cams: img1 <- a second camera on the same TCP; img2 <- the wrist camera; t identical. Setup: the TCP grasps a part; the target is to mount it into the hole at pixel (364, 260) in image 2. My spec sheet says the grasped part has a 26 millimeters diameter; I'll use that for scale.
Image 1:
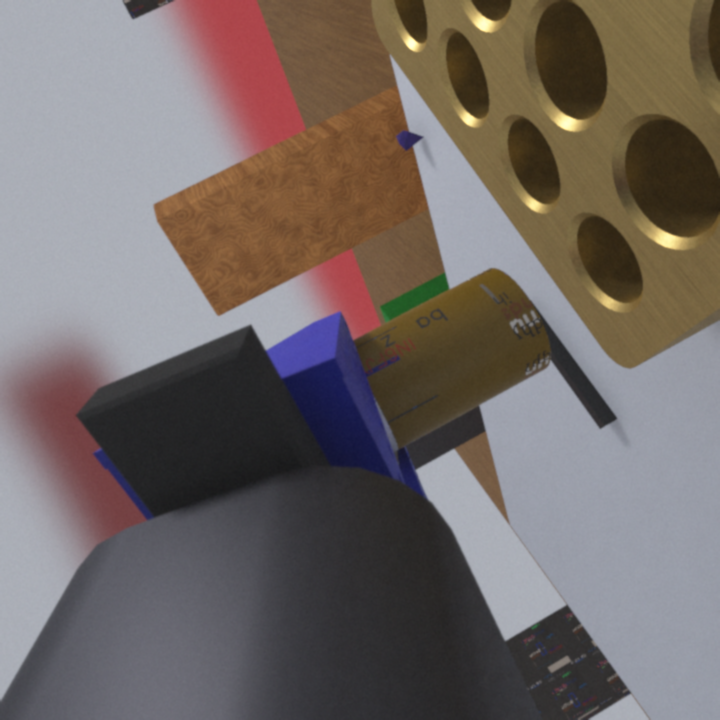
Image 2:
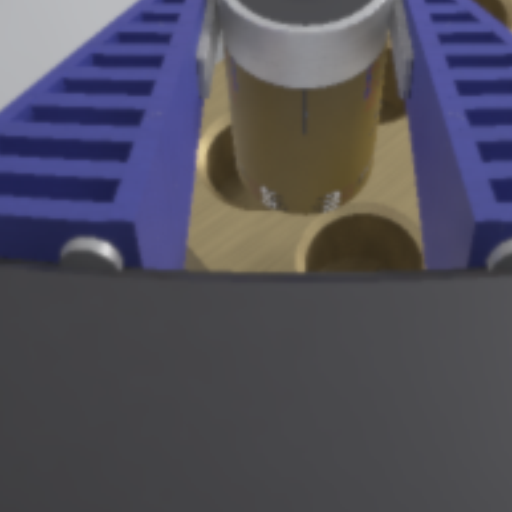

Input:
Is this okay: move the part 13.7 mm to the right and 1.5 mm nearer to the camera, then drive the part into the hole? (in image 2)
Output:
Yes. It's already straight, so go ahead.
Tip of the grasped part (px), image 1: (516, 318)
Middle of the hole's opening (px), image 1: (661, 184)
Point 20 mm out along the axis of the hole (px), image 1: (584, 225)
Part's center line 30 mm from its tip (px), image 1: (401, 380)
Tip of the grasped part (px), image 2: (304, 156)
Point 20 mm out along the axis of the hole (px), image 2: (370, 218)
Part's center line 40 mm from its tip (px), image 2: (304, 12)
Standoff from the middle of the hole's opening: 40.0 mm
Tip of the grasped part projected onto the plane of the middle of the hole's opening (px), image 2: (304, 250)
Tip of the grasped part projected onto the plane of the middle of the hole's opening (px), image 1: (664, 239)
